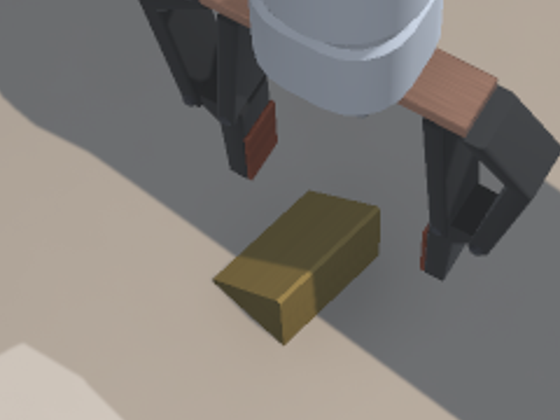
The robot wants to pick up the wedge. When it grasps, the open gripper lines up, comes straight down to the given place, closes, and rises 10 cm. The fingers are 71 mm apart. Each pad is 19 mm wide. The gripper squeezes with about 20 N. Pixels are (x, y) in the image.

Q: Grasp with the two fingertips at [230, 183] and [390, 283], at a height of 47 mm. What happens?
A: The fingers miss it, and close on air.
